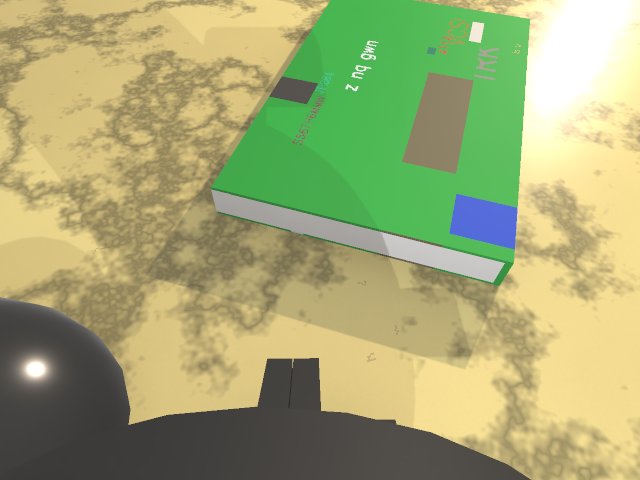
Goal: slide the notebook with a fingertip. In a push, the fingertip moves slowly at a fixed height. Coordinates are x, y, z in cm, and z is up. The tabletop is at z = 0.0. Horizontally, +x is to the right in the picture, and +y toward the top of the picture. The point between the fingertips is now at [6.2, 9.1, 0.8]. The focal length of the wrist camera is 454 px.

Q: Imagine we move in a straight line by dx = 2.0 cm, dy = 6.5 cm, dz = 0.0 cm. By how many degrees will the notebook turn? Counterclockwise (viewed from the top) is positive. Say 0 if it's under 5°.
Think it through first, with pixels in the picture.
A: The push goes from [293, 399] to [364, 192].
In the picture, it goes mostly up.
The center of mass is at [398, 100]. Projected to the push's height, it's at [399, 96].
The push's line passes through the center of mass.
Pushing up, through the center of mass, slides it with almost no turn.
Answer: 0
